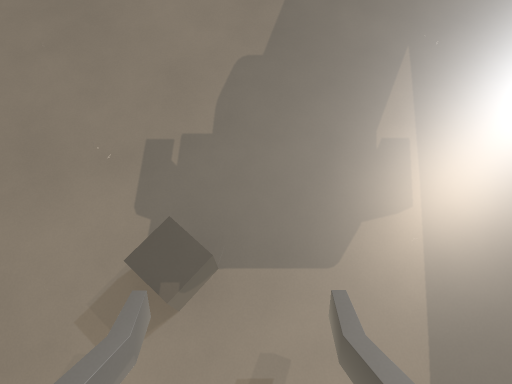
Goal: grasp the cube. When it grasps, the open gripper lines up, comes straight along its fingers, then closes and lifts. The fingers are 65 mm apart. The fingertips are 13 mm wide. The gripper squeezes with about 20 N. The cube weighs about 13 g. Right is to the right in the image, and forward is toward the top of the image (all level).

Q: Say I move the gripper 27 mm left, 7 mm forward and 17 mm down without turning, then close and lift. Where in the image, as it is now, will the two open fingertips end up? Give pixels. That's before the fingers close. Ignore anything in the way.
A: (95, 292) and (255, 292)

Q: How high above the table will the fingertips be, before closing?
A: 13 mm

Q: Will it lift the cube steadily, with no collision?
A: No

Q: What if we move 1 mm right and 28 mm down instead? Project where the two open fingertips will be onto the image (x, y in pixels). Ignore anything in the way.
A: (168, 312) and (321, 312)
